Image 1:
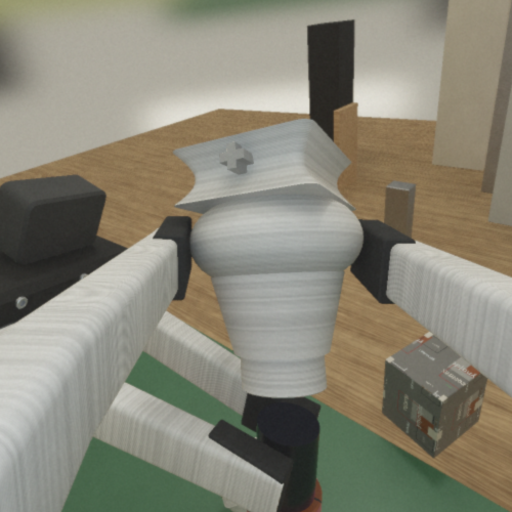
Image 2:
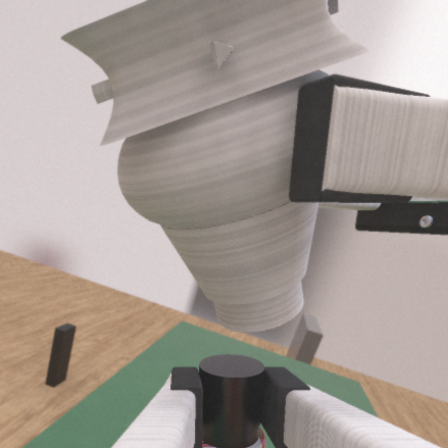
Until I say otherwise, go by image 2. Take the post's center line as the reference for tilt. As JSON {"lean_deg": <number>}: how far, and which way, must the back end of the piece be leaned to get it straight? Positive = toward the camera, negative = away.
{"lean_deg": -17}
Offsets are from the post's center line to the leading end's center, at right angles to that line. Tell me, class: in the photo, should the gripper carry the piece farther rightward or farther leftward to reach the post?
It should carry it farther leftward.
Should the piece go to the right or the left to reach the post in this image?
The left
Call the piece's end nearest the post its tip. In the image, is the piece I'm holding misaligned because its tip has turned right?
Yes
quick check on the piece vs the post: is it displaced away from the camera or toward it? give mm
away from the camera, 1.8 mm
